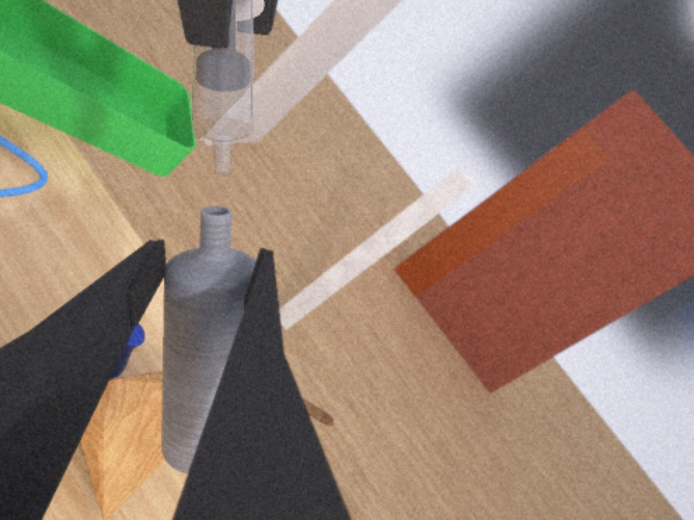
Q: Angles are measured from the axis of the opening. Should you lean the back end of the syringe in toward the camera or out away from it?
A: toward
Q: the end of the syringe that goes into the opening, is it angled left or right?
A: right
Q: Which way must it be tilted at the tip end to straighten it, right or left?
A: left
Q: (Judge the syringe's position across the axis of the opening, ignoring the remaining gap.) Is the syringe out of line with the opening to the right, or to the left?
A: right
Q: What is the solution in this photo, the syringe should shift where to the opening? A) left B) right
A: A
